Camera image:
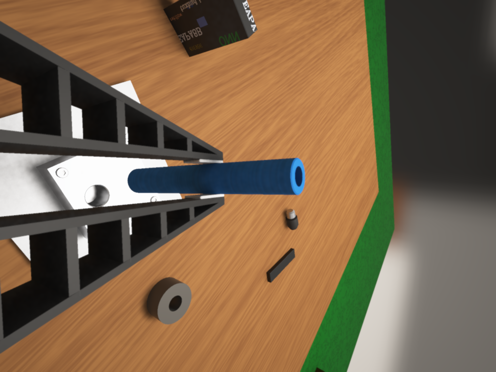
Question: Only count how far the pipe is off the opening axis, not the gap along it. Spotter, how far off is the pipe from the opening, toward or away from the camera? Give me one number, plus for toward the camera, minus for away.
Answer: -1.7 mm
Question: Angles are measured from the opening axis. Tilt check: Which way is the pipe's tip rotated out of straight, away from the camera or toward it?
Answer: The tip is rotated 5.2° toward the camera.
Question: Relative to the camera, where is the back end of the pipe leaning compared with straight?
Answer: Away from the camera
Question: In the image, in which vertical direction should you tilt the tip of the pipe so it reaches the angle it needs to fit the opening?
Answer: Up
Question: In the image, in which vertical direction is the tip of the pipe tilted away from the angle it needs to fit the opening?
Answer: Down
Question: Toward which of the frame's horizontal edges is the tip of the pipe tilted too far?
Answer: Toward the bottom edge
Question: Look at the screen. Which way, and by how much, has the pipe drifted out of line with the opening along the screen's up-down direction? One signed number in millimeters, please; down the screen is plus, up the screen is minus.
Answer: -15.6 mm
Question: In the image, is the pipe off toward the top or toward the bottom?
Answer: Top
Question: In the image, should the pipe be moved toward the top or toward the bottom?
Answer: Bottom
